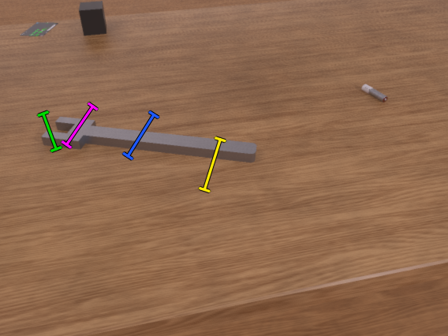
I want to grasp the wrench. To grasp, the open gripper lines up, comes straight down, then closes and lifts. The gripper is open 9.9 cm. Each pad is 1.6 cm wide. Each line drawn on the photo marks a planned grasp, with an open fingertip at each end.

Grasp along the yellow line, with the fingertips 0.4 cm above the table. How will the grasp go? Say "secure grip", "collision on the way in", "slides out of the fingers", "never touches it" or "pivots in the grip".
pivots in the grip
